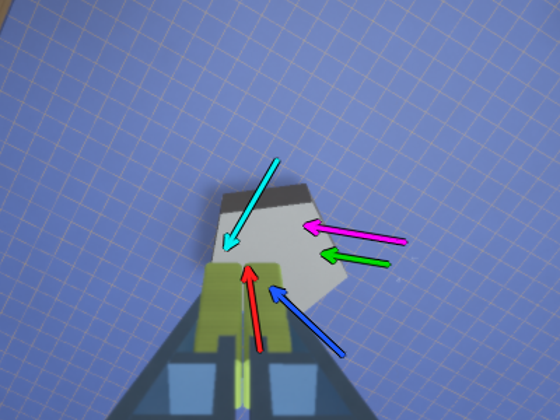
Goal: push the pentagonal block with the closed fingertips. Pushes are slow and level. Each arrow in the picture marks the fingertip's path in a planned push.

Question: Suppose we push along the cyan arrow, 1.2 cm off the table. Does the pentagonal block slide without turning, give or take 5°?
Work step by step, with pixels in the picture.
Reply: The push goes from (277, 160) to (226, 247).
In the picture, it goes mostly down.
The center of mass is at (272, 252).
The push's line passes left of the center of mass.
Pushing down, left of the center of mass, turns it counterclockwise.
Answer: No.
